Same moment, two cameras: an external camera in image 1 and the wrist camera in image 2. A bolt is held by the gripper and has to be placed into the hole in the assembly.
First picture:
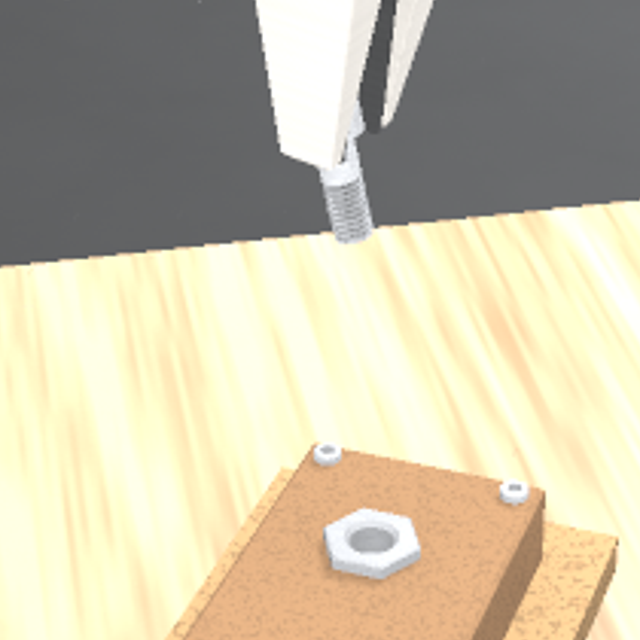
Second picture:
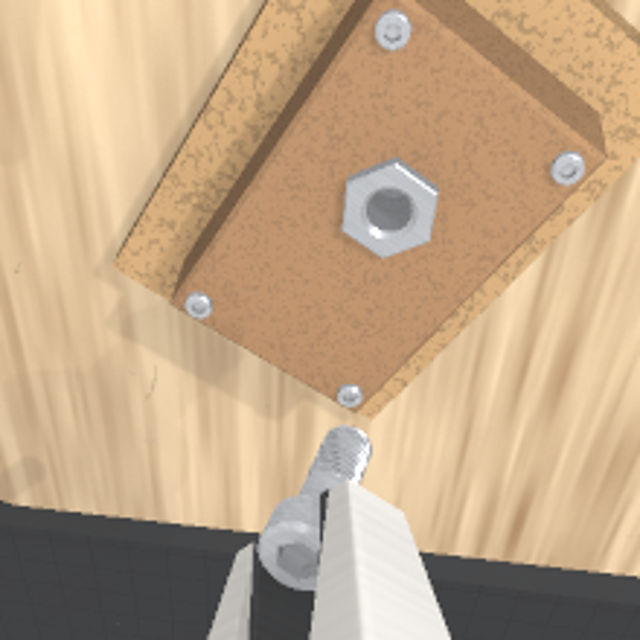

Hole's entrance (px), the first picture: (371, 536)
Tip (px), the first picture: (354, 236)
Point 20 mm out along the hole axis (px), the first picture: (371, 459)
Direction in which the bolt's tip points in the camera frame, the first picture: [0.23, 0.87, 0.44]
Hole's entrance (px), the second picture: (389, 213)
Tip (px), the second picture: (348, 445)
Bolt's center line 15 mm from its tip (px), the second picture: (324, 502)
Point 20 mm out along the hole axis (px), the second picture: (383, 269)
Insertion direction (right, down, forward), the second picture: [0.10, -0.76, 0.64]
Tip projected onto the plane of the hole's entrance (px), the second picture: (377, 204)
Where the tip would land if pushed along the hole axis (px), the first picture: (357, 533)
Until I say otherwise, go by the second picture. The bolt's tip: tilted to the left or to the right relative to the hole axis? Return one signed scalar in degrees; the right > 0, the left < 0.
10
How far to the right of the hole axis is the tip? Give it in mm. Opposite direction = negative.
-2.6
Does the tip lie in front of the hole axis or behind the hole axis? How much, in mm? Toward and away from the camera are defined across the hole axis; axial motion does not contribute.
1.7 mm in front
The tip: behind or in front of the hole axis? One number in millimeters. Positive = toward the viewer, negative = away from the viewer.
1.7
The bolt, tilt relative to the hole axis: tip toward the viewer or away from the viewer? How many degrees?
8° away
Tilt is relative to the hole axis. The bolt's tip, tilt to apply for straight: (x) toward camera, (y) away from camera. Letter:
x
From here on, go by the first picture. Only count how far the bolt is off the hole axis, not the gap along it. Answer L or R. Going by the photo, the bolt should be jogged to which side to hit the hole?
R
